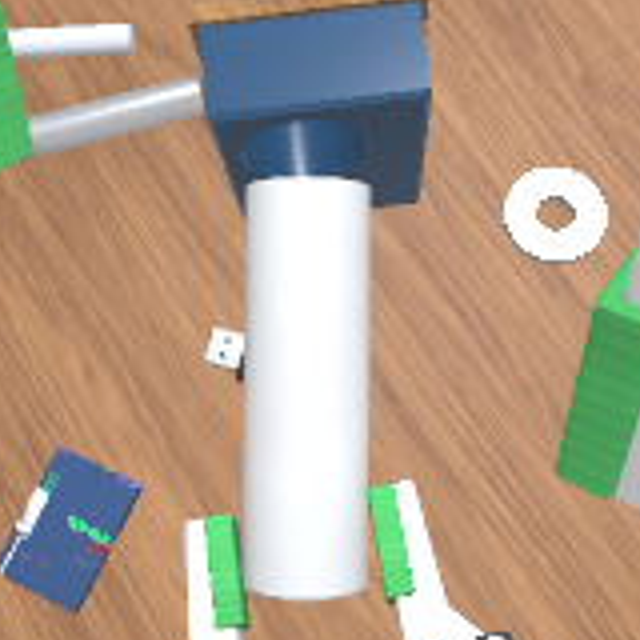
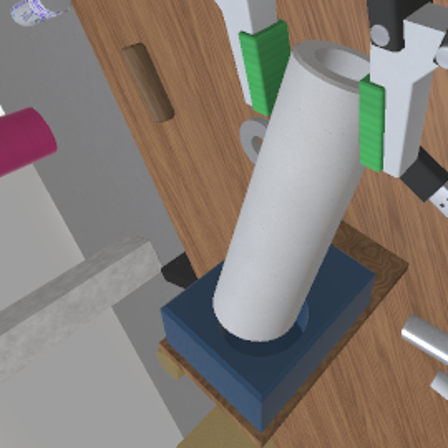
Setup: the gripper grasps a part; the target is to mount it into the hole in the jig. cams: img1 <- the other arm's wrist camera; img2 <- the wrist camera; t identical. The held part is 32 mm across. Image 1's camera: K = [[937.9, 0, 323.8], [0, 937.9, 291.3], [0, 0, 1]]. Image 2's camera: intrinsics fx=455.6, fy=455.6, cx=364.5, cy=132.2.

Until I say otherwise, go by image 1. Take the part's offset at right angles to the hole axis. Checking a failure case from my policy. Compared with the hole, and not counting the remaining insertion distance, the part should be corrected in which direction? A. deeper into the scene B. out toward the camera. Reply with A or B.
A
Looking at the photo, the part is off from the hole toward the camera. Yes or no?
Yes
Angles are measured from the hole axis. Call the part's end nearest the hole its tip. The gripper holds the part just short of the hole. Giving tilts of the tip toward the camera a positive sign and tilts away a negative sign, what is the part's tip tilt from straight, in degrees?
+14°
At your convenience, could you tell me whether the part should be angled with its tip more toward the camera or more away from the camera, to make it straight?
Away
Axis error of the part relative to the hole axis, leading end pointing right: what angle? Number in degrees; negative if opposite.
6
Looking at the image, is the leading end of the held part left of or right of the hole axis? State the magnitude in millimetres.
0.2 mm left
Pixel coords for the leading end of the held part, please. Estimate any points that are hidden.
(308, 188)
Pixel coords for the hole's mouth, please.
(304, 152)
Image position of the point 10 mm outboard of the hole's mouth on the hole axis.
(308, 186)
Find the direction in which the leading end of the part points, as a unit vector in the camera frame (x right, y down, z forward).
[0.01, -1.00, 0.07]
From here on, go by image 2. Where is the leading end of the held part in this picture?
(256, 302)
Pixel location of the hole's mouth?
(264, 313)
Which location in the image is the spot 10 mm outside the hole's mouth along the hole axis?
(265, 298)
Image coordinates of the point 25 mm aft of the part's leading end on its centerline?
(274, 256)
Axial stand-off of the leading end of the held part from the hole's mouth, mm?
12.5 mm
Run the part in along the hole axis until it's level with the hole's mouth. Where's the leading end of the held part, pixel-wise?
(256, 321)
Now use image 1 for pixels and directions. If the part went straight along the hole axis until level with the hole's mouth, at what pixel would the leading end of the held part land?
(303, 145)
